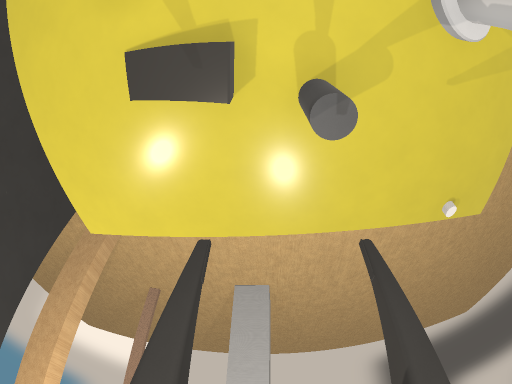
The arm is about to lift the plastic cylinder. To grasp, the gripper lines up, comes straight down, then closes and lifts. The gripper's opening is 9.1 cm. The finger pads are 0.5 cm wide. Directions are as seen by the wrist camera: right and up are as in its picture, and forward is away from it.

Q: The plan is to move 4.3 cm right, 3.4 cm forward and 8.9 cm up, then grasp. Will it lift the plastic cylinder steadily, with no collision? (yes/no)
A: yes

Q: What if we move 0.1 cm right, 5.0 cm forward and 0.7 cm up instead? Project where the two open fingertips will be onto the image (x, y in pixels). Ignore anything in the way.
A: (223, 220) and (334, 221)

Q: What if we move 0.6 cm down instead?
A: (211, 250) and (358, 249)

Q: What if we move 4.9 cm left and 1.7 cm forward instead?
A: (149, 233) and (279, 238)

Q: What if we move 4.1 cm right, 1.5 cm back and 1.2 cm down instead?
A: (281, 268) and (420, 258)
